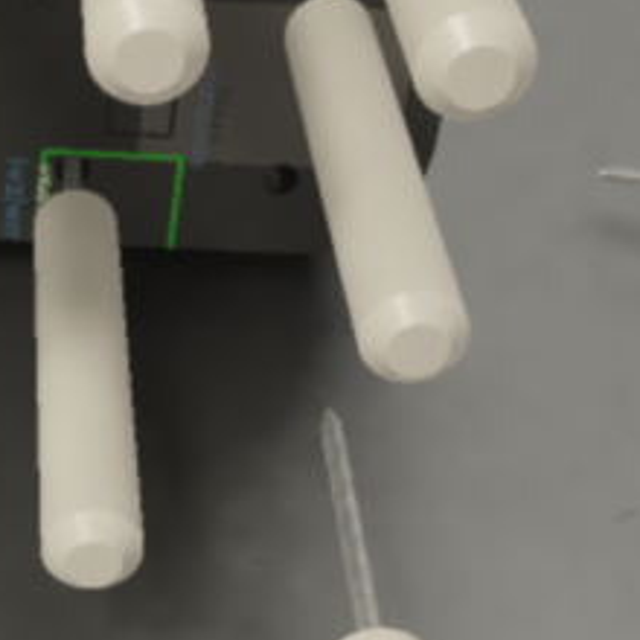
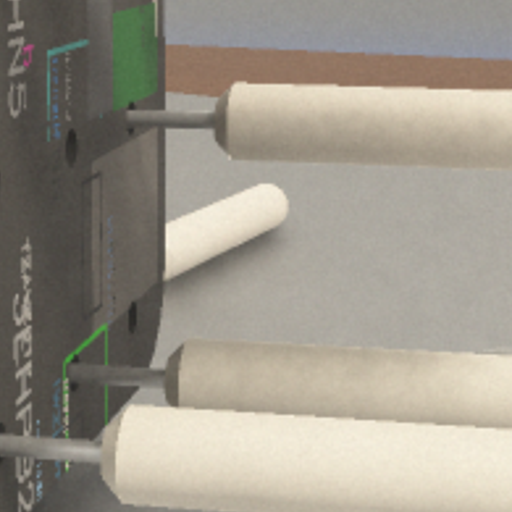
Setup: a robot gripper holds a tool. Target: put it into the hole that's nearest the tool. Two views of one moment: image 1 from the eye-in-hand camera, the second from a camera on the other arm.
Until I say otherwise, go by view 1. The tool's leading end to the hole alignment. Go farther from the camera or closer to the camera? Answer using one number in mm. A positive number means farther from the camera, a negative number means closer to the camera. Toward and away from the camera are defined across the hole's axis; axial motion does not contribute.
-2.3
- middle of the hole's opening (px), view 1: [281, 179]
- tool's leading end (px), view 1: [327, 407]
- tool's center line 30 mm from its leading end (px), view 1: [364, 603]
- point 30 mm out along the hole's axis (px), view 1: [311, 318]
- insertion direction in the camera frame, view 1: [0.00, -0.62, 0.78]
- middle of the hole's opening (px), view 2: [132, 317]
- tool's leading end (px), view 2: [474, 354]
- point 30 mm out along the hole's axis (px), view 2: [368, 330]
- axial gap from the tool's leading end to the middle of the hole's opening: 43.0 mm
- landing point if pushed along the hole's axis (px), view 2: [133, 334]
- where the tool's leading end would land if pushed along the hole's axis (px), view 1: [282, 196]

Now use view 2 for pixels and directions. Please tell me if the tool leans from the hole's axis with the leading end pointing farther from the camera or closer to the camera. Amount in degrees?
Unclear from this view: probably between 25 degrees closer and 13 degrees farther. A closer look or another angle would help.

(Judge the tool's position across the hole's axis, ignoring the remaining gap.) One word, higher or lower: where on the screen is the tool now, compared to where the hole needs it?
lower

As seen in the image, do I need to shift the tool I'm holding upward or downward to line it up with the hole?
upward
